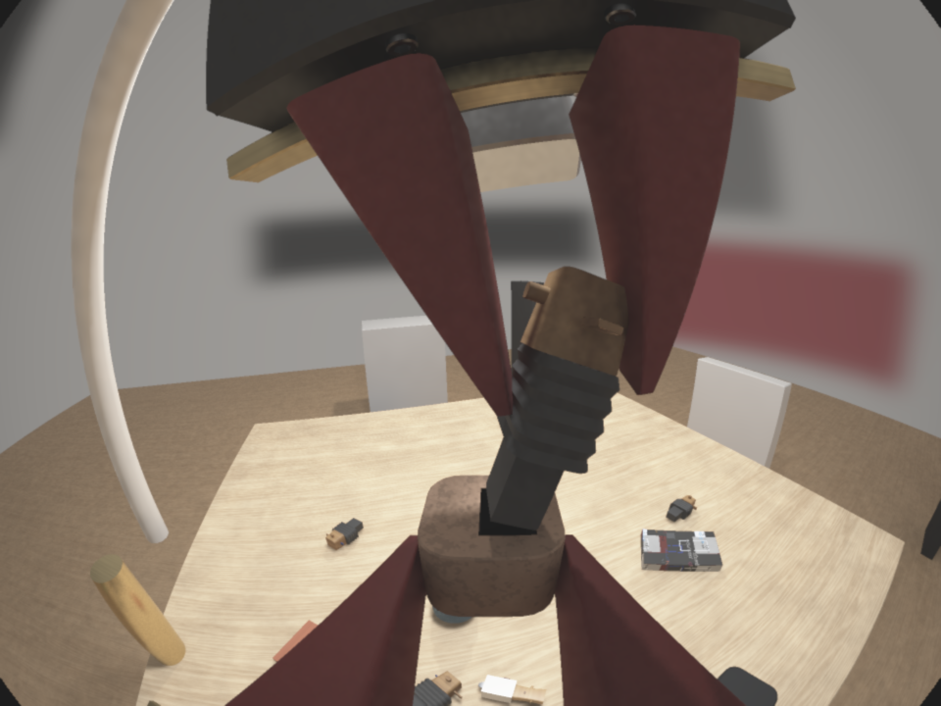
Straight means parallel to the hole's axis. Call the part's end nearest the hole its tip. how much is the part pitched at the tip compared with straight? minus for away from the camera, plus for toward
+10°

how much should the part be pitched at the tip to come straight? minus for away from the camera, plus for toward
-10°

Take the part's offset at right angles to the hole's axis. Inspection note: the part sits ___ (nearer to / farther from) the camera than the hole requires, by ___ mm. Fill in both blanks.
Nearer to, 2.5 mm

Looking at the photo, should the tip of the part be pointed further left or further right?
It should be pointed further right.

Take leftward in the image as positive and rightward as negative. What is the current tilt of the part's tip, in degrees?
18°

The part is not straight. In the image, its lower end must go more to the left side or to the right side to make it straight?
right

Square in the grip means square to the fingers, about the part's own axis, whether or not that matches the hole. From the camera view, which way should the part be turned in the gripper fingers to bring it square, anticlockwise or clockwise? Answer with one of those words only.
clockwise

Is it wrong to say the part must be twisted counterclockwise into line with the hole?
Yes
